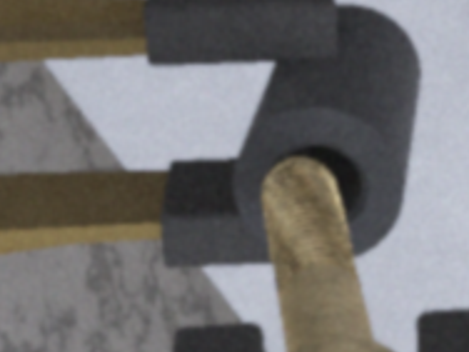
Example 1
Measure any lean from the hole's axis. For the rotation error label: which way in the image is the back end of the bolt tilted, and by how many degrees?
Right, 12°
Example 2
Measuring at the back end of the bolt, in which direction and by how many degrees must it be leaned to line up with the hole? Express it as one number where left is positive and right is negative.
+12°
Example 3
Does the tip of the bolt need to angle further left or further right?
Further right
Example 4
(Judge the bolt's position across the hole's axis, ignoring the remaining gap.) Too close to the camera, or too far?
Too far.
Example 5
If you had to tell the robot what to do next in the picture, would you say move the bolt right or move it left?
I'd say move it right.
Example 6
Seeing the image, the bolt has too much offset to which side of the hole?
The left
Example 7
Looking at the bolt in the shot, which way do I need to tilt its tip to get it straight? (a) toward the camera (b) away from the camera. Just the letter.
a
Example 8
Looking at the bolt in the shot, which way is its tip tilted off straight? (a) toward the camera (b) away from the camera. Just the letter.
b
